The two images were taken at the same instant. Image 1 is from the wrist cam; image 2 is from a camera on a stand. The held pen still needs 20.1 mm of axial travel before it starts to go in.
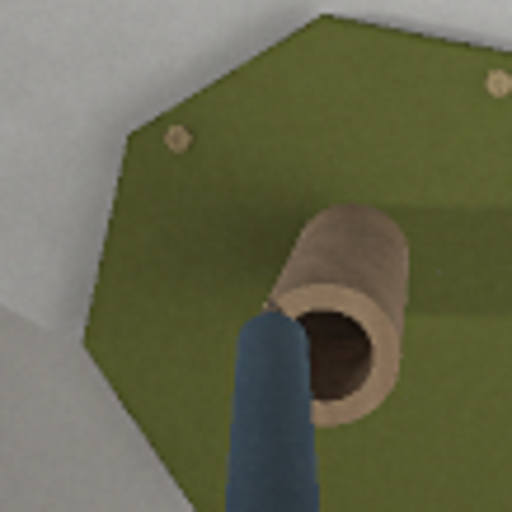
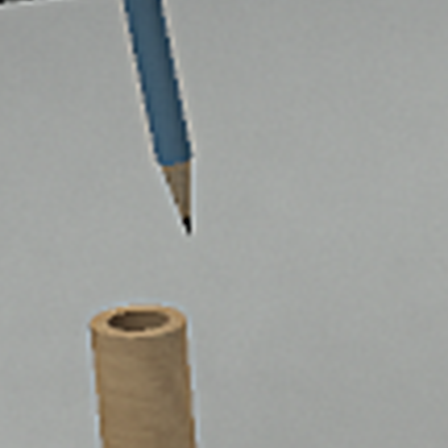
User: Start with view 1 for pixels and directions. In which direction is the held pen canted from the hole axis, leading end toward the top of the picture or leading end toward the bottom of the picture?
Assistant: Up
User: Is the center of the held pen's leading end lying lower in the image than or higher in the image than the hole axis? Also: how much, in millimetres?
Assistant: 12.0 mm higher
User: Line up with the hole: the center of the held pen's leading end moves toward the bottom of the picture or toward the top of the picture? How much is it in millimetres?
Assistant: 12.0 mm down
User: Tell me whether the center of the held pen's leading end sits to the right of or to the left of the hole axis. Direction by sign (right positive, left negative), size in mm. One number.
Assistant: -4.7
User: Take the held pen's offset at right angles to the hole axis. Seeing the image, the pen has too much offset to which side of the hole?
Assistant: The left
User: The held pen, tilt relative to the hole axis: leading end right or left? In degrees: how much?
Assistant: 6.0 degrees left
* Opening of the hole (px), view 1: [324, 355]
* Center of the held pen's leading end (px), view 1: [272, 302]
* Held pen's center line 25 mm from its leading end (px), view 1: [272, 368]
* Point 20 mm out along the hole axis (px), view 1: [312, 397]
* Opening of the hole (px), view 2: [138, 320]
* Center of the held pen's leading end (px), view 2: [189, 233]
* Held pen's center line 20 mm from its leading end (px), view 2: [171, 143]
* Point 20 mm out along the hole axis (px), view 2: [130, 231]
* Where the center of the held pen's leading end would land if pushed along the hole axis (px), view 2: [196, 324]
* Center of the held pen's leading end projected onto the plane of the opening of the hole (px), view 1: [288, 269]
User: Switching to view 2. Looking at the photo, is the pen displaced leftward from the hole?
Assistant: No
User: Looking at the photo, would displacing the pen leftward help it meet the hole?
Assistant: Yes
